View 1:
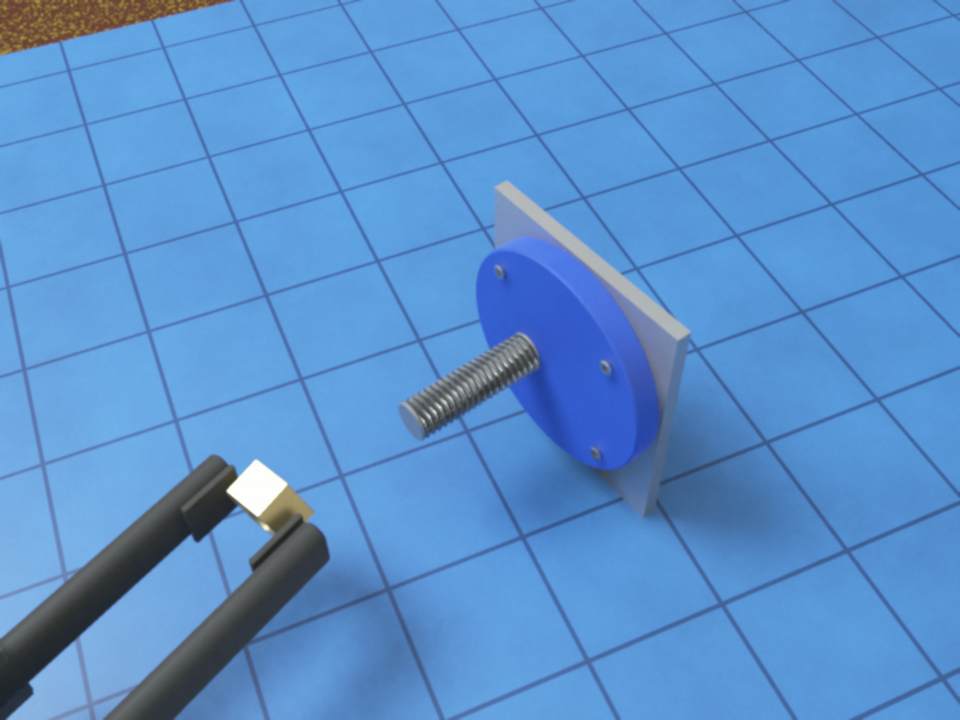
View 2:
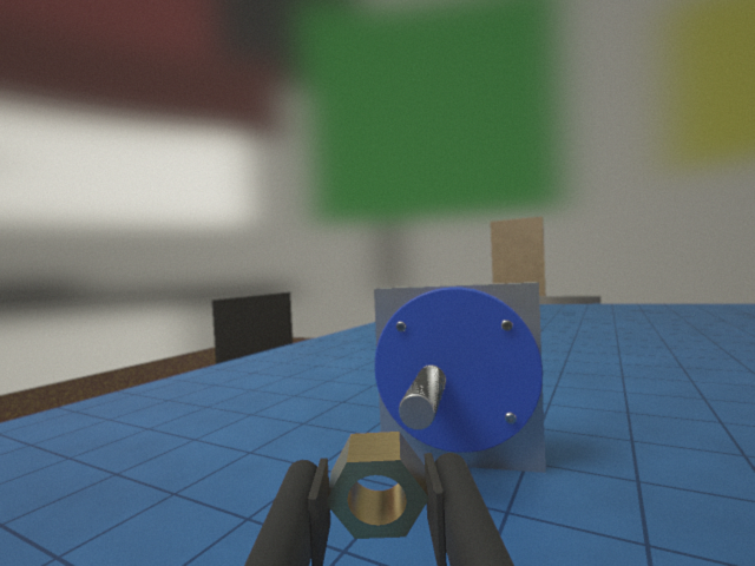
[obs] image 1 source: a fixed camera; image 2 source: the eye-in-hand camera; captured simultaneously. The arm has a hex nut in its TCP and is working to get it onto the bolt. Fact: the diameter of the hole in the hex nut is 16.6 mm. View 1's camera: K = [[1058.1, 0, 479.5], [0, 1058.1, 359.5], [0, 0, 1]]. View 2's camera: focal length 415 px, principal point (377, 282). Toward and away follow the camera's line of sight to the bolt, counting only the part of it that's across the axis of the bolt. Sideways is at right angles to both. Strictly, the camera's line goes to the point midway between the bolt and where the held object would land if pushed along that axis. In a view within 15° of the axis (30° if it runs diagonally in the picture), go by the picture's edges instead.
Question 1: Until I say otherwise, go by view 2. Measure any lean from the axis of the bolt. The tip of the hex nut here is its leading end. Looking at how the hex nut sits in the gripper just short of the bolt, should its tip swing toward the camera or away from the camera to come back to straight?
Its tip should swing 5° away from the camera.
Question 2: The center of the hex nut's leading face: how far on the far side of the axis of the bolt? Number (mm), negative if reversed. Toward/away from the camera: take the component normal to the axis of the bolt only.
3
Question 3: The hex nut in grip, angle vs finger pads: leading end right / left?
right
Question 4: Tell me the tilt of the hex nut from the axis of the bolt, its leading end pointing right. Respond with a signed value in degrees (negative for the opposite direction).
-16
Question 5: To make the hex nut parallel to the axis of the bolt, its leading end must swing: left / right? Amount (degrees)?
right, 16°
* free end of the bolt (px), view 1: (410, 422)
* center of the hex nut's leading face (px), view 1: (284, 488)
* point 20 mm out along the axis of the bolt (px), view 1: (362, 451)
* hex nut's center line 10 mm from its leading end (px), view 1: (263, 510)
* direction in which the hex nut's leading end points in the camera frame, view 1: [0.63, -0.71, 0.31]
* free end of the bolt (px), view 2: (416, 412)
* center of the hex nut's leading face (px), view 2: (378, 468)
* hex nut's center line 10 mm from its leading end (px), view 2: (377, 491)
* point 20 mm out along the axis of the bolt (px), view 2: (408, 430)
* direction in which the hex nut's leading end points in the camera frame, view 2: [0.03, -0.24, 0.97]
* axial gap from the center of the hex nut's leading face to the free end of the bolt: 48 mm
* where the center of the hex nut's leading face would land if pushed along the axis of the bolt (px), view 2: (406, 414)
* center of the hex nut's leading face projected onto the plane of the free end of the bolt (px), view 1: (403, 416)
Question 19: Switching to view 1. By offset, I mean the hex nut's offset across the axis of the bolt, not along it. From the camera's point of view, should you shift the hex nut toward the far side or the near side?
The near side
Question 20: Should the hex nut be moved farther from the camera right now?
No
